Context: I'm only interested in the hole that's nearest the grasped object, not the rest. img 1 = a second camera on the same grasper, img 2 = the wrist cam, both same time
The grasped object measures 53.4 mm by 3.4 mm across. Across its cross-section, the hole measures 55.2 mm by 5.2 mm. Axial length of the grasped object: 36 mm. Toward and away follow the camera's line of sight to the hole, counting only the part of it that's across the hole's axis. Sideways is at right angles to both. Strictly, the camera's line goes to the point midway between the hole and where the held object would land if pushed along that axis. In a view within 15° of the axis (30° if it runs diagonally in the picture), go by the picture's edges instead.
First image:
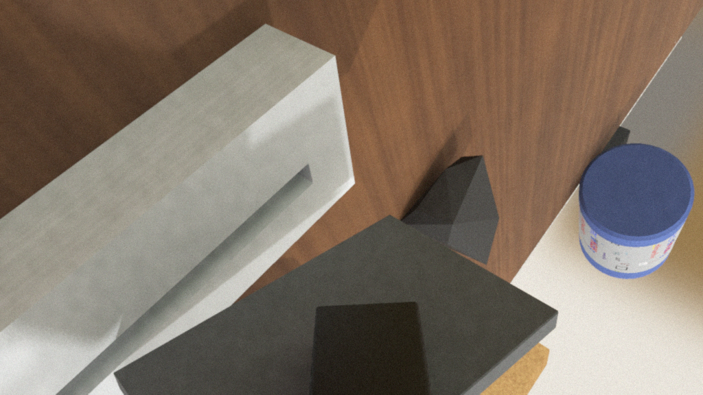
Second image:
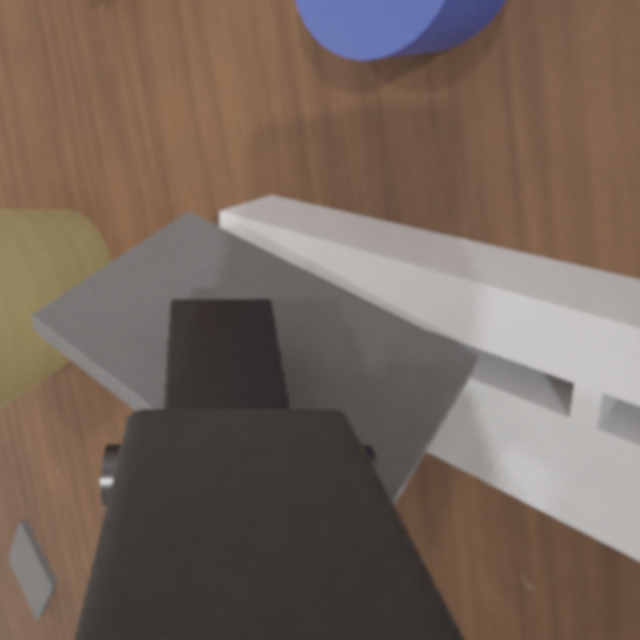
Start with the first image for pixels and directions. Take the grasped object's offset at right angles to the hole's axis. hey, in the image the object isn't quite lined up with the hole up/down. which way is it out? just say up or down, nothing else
up
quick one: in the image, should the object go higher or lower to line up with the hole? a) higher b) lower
b
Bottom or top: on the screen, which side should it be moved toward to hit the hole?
bottom
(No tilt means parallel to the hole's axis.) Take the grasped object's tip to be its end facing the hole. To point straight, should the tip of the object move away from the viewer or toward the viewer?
toward
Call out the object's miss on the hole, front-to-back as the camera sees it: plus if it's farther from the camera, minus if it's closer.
+9.7 mm
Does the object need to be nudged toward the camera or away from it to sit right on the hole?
Toward it
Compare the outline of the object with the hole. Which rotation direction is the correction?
Counterclockwise
